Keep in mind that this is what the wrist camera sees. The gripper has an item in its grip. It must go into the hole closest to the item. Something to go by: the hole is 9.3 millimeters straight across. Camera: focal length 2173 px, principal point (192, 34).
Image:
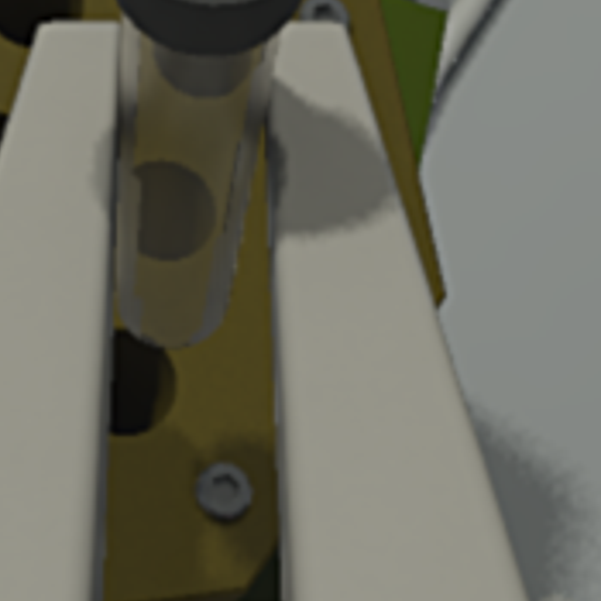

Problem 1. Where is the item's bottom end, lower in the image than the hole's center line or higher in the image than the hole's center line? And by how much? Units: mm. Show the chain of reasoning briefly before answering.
Leading end at (171, 296), hole at (123, 381)
Gap along the axis ≈ 20.1 mm
Pushed straight in, it lands at (123, 369)
Its miss has a component of 12.0 px toward the top of the picture
Scale that way ≈ 11.63 px/mm
Offset = 12.0 / 11.63 = 1.0 mm
Answer: Higher, 1.0 mm

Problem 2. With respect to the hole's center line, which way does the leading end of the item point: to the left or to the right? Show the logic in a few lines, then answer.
Leading end at (171, 296)
30 mm back along its center line: (187, 150)
If it were straight, that would be at (266, 150)
The difference has a component of 77.7 px to the left
At about 15.49 px/mm, that's 77.7 / 15.49 = 5.0 mm
Its rear end leans asin(5.0 / 30) = 10° that way, so its leading end points to the right
Answer: Right
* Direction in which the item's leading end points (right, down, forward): [-0.04, 0.42, 0.91]
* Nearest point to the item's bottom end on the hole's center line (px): (171, 309)
